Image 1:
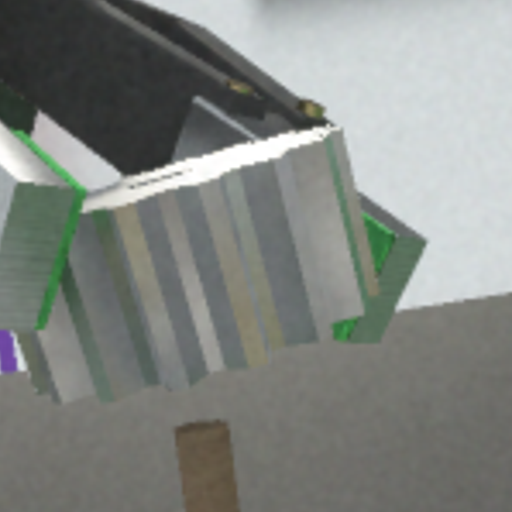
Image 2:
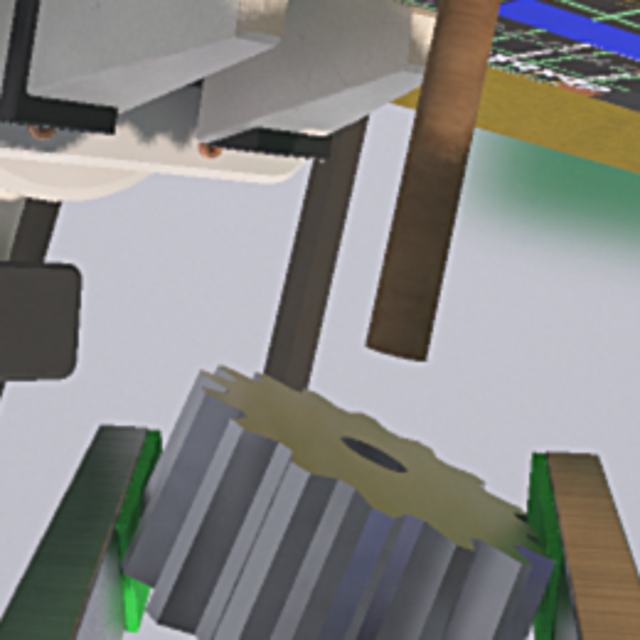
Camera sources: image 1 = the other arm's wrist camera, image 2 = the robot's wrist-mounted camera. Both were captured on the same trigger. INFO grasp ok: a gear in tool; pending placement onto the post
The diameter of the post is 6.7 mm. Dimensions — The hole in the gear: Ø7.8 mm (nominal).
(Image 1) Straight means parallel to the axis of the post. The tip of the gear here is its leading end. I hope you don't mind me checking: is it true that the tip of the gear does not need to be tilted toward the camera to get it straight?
No
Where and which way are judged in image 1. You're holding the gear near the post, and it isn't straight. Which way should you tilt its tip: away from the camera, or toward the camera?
toward
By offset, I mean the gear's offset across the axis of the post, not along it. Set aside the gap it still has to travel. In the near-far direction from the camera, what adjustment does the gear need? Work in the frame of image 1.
Move it farther from the camera.
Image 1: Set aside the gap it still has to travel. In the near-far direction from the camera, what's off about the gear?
It's too near the camera.
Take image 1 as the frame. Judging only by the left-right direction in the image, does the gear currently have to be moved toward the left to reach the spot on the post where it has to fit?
Yes
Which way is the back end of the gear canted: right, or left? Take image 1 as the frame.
It's canted left.
